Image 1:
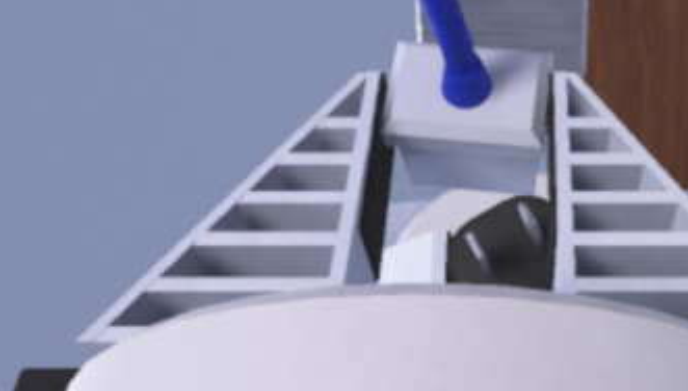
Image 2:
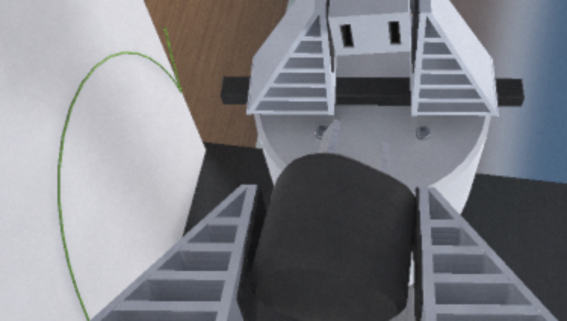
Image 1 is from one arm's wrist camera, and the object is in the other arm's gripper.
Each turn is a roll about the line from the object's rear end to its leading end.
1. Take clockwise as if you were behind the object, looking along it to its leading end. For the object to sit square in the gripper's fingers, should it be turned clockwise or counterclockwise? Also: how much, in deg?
counterclockwise, 29.8 degrees
